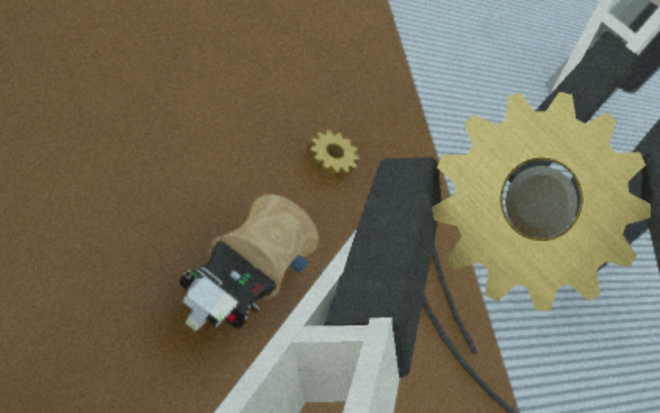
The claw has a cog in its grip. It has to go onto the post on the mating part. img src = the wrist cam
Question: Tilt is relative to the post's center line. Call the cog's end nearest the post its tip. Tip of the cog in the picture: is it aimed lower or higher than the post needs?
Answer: higher
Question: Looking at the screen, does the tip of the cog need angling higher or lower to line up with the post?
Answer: Lower
